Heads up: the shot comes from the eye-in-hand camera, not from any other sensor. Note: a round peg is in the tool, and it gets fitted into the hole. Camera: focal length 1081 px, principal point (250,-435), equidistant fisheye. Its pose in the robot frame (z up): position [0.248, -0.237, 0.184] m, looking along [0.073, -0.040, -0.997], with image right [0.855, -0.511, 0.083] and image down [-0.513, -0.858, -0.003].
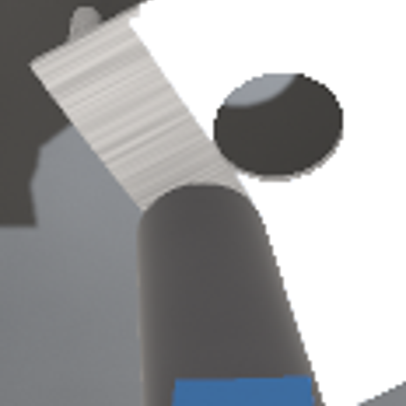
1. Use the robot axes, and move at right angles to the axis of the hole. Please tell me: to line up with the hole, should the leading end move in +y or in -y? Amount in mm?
+y, 8 mm
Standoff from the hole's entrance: 7 mm
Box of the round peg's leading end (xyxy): [136, 183, 266, 294]

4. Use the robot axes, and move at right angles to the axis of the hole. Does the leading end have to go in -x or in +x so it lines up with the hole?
+x

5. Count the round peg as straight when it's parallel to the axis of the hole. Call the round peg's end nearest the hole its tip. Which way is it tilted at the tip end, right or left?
left

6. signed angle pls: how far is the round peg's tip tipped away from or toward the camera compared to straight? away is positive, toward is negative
+10°
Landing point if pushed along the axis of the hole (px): (200,217)
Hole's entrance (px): (279,128)

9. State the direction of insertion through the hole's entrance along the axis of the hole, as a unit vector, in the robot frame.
[0.00, 0.00, -1.00]

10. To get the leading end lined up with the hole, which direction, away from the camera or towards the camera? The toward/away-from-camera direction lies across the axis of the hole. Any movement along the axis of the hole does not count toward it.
Towards
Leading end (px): (201,240)
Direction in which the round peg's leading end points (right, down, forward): [-0.11, 0.18, 0.98]

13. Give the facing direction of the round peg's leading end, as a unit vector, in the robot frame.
[-0.12, -0.14, -0.98]
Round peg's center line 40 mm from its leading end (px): (223,360)
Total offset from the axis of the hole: 22 mm
